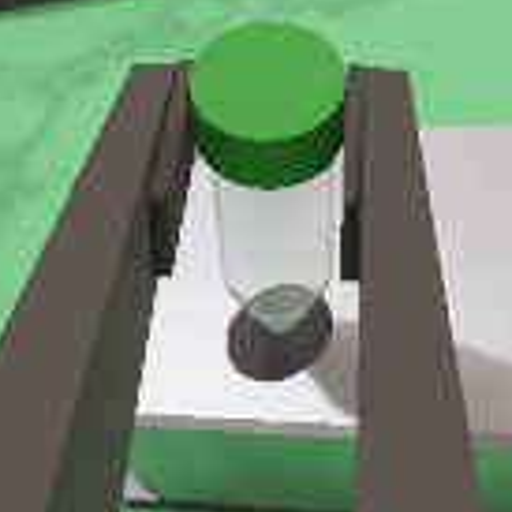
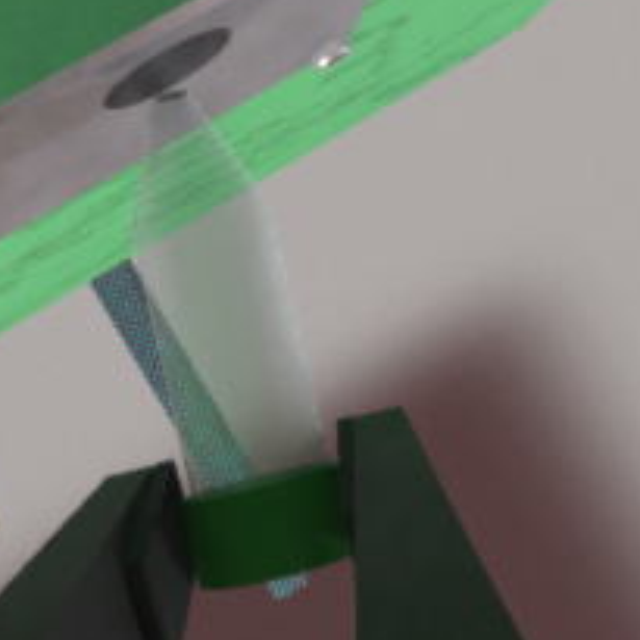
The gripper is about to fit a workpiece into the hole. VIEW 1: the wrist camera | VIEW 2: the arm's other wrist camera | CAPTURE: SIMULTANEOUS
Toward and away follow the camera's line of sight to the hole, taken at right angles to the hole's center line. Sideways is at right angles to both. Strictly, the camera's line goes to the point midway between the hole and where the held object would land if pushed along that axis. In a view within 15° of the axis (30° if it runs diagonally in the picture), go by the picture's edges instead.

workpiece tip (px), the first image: [280, 321]
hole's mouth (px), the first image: [278, 331]
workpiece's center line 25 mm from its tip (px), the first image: [275, 223]
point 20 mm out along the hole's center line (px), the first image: [233, 256]
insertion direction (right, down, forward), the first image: [0.30, 0.68, 0.67]
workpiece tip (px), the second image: [171, 96]
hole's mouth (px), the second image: [168, 69]
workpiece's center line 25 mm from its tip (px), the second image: [220, 304]
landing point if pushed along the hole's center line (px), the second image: [158, 75]
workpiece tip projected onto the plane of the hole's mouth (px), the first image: [286, 331]

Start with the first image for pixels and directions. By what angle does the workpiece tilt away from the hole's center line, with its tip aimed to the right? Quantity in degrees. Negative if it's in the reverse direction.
-14

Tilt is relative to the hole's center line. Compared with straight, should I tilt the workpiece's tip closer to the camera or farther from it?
Closer to the camera.

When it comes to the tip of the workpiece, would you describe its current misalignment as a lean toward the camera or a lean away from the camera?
Away

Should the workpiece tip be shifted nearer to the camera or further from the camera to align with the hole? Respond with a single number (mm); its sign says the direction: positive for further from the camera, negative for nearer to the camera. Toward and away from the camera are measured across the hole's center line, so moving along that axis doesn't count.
0.8

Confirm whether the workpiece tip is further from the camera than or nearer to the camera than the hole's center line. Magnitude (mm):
nearer, 0.8 mm

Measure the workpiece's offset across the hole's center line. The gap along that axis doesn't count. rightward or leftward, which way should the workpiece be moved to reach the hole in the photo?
leftward

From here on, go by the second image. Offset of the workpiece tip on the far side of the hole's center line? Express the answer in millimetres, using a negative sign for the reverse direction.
-0.1
